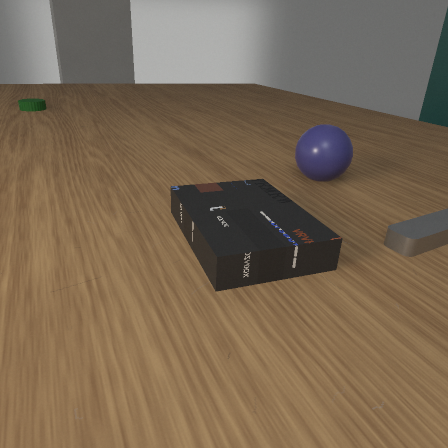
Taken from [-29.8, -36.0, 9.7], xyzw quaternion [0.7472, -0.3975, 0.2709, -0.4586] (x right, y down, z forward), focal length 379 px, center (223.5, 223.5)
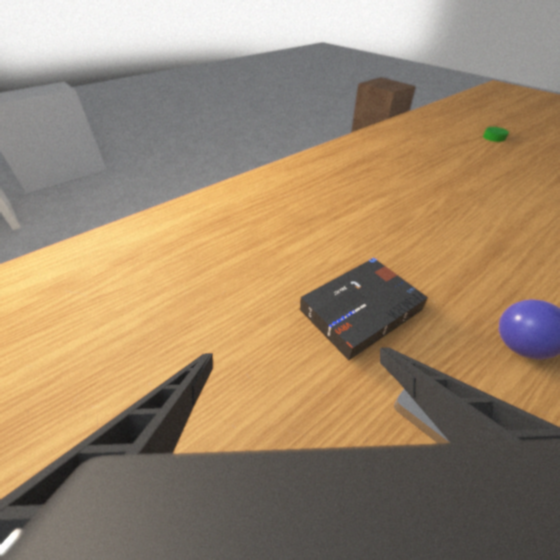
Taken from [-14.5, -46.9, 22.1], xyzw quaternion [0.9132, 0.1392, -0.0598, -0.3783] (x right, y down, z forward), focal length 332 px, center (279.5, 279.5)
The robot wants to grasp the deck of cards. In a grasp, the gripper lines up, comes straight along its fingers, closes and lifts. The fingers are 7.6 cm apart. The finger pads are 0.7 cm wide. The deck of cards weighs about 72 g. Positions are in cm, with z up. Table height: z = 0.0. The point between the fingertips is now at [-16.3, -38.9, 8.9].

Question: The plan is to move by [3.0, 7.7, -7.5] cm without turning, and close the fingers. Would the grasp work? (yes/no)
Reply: no

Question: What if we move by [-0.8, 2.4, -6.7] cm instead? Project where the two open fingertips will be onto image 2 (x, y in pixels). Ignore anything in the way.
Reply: [233, 382] and [349, 378]

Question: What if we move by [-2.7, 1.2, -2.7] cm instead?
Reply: [186, 356] and [323, 351]

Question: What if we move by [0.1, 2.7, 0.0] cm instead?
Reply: [238, 316] and [387, 312]

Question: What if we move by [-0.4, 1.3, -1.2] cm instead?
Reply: [221, 350] and [369, 346]
